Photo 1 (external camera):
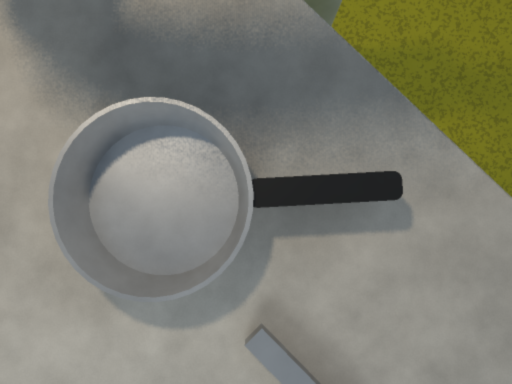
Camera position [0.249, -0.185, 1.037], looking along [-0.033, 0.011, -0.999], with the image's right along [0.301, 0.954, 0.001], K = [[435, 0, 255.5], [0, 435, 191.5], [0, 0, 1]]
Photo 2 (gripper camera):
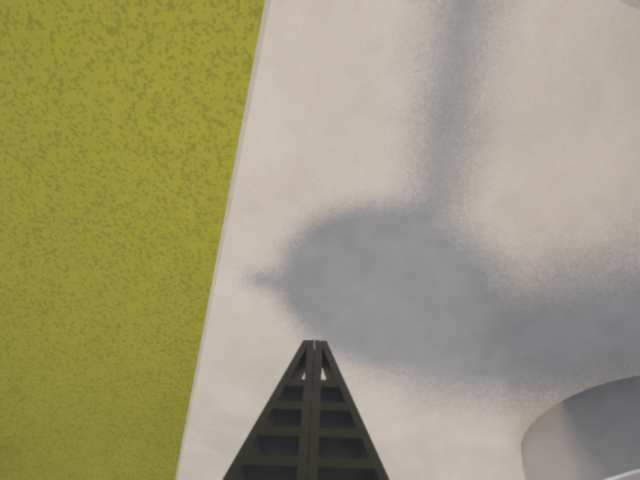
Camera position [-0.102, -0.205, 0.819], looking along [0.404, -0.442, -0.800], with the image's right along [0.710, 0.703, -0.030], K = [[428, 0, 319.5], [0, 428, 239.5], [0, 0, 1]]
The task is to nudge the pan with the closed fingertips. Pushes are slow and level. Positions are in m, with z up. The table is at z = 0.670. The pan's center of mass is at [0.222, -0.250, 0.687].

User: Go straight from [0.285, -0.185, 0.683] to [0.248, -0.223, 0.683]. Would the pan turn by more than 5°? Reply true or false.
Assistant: false
